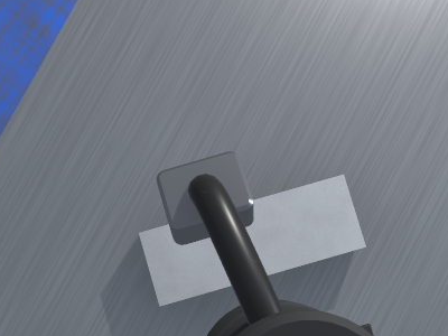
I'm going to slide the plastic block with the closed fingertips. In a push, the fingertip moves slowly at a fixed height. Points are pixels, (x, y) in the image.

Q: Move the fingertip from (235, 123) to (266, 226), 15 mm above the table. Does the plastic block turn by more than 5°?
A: Yes.
